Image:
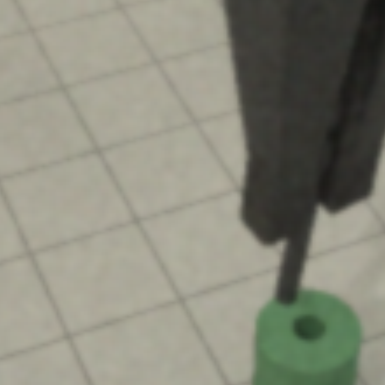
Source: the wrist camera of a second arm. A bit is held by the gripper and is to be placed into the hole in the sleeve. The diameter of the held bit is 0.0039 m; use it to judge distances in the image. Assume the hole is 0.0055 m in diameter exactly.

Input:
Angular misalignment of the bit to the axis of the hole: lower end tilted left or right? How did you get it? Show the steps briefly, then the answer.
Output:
Lower end at (285, 297)
10 mm back along its center line: (293, 260)
If it were straight, that would be at (288, 255)
The difference has a component of 5.8 px right
At about 6.38 px/mm, that's 5.8 / 6.38 = 0.9 mm
Its upper end leans asin(0.9 / 10) = 5° that way, so its lower end points left
So: Left
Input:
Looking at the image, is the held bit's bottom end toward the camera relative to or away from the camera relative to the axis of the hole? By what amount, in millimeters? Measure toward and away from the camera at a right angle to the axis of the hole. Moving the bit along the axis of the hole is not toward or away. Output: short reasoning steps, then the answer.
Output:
Lower end at (285, 297), hole at (308, 327)
Gap along the axis ≈ 5.6 mm
Pushed straight in, it lands at (283, 319)
Its miss has a component of 5.7 px away from the camera
Scale that way ≈ 4.72 px/mm
Offset = 5.7 / 4.72 = 1.2 mm
So: Away, 1.2 mm
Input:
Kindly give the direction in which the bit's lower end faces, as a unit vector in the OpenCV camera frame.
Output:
[-0.08, 0.68, 0.73]
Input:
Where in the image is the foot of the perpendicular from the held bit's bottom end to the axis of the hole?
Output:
(310, 305)
